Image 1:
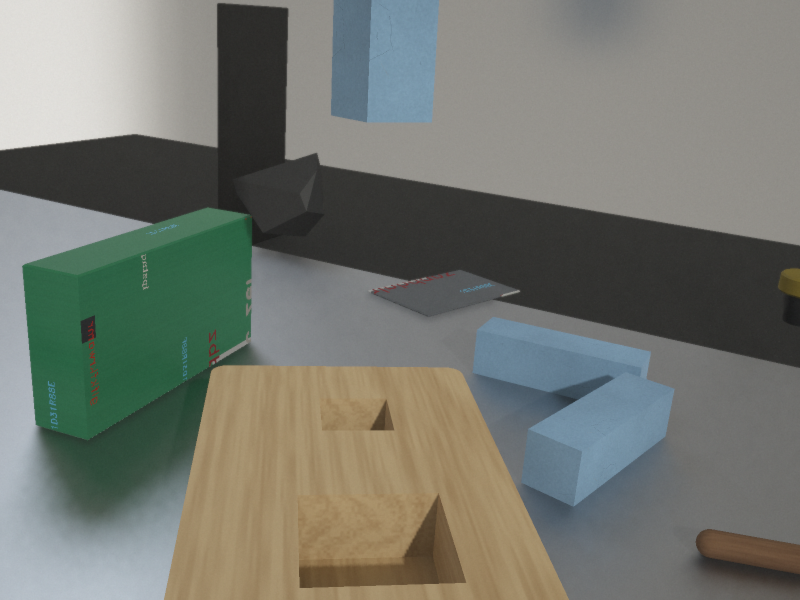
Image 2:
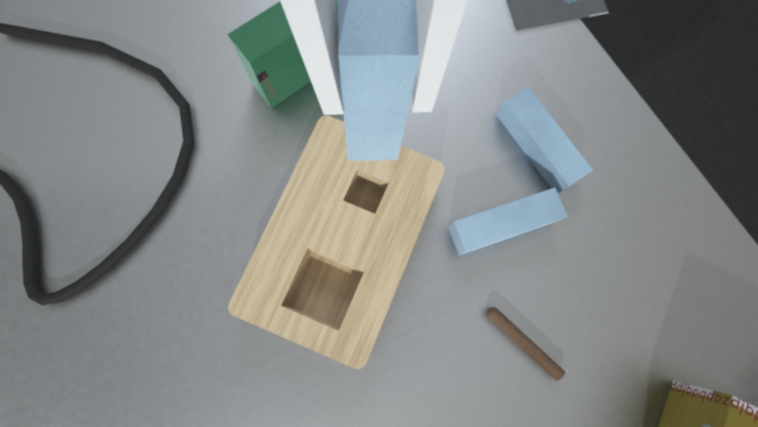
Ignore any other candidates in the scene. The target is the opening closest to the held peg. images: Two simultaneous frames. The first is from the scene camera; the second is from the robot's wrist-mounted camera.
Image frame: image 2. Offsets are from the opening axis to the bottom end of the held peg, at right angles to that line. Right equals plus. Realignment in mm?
-2 mm

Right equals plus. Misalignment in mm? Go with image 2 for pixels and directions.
2 mm

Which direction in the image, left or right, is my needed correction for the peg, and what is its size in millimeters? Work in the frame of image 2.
Left, 2 mm

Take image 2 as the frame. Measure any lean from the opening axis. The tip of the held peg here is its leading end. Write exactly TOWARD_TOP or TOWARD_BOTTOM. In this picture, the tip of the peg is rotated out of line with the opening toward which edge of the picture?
TOWARD_BOTTOM

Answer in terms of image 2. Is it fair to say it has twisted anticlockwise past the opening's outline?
Yes

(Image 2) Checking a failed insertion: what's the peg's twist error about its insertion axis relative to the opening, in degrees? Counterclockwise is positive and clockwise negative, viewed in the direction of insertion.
25°

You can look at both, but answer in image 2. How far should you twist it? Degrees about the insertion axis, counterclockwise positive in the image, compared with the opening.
-25
